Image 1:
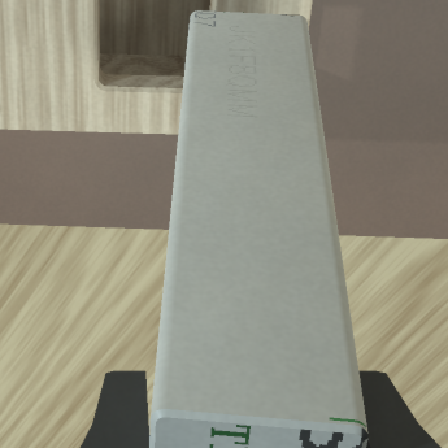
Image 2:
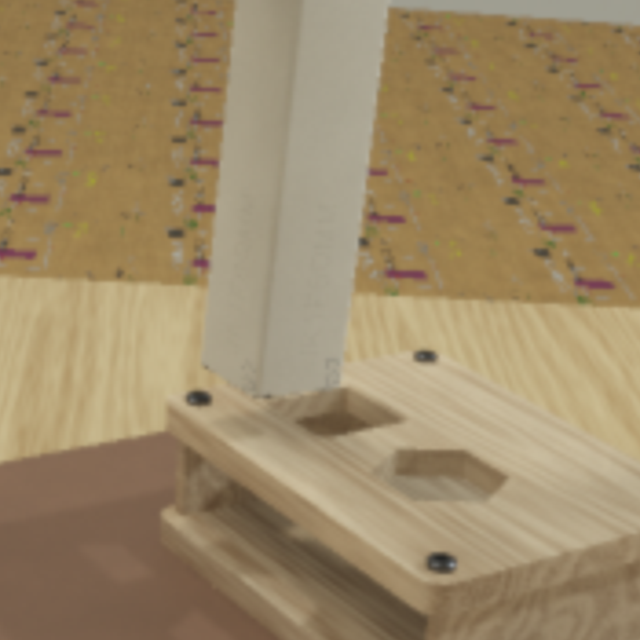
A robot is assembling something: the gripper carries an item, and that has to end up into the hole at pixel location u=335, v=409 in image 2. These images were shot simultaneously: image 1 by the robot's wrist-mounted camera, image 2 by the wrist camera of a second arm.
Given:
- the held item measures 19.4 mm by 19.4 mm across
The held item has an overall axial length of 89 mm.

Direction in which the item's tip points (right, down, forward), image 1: [0.12, -0.54, 0.84]
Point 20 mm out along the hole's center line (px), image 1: (152, 91)
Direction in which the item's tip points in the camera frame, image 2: [-0.13, 0.93, 0.35]
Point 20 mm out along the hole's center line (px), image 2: (343, 311)
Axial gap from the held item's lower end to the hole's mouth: 9.2 mm
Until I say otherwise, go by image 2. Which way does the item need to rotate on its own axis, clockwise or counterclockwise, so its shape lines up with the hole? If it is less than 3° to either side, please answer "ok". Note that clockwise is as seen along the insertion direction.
ok
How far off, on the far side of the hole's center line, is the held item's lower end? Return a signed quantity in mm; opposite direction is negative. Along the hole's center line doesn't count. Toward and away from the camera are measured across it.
-9.2
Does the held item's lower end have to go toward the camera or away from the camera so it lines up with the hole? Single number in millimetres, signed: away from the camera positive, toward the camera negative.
9.2
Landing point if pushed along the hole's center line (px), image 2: (266, 423)
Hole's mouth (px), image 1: (153, 39)
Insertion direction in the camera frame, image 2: [-0.09, 0.92, 0.39]
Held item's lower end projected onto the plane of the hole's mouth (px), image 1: (241, 41)
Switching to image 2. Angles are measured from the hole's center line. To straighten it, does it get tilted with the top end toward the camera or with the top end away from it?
Top toward
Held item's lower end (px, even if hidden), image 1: (244, 63)
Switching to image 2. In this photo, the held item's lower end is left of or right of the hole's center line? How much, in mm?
Left, 12.7 mm
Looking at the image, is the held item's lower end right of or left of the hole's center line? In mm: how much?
Left, 12.7 mm
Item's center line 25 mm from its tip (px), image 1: (245, 139)
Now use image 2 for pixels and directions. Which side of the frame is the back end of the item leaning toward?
Right
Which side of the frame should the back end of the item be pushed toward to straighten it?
Left
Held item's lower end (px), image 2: (270, 377)
